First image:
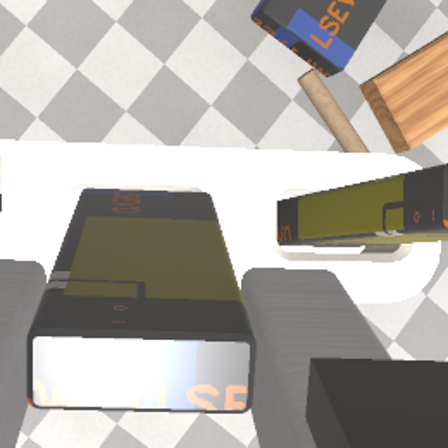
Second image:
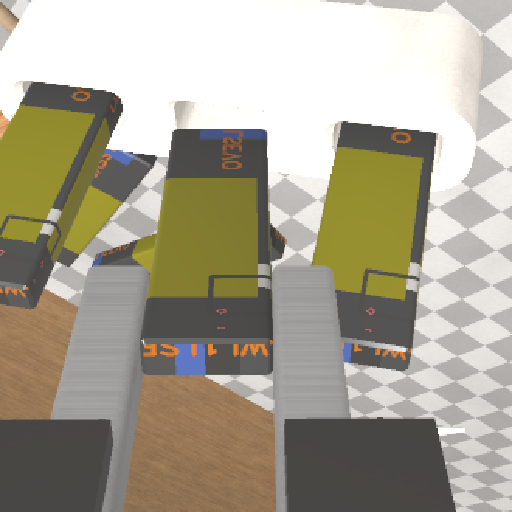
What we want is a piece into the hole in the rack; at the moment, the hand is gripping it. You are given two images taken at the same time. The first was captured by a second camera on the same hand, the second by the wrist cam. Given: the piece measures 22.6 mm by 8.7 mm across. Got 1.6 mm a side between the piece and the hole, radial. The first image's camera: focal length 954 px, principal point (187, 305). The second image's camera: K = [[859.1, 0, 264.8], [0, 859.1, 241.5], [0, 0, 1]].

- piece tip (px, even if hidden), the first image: (146, 214)
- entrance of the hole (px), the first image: (140, 217)
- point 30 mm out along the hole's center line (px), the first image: (182, 205)
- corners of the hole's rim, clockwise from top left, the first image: (67, 181), (210, 185), (210, 251), (67, 250)
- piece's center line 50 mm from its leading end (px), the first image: (143, 300)
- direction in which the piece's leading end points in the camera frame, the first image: [-0.04, -0.30, 0.95]
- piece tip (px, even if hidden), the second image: (220, 143)
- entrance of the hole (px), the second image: (224, 128)
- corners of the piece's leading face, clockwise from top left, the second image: (175, 130), (264, 130), (264, 156), (176, 156)
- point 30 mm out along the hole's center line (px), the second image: (193, 222)
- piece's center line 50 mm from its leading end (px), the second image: (212, 271)
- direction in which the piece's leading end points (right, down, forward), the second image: [-0.01, -0.59, 0.81]
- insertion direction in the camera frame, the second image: [0.20, -0.77, 0.60]
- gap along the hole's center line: 5 mm
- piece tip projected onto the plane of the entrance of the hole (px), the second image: (224, 129)
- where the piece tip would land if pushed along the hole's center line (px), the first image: (140, 215)
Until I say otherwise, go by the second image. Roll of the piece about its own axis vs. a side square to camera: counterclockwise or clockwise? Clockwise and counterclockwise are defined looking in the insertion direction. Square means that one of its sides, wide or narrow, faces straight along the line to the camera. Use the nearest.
counterclockwise
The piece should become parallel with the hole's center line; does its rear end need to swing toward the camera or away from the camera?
away
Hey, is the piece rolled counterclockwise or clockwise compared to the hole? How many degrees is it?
0°
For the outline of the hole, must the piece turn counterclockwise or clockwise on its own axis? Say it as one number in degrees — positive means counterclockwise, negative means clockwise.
0
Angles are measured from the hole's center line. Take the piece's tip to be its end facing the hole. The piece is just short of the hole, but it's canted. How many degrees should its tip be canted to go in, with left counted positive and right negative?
-7°
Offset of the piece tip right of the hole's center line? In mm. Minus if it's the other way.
0
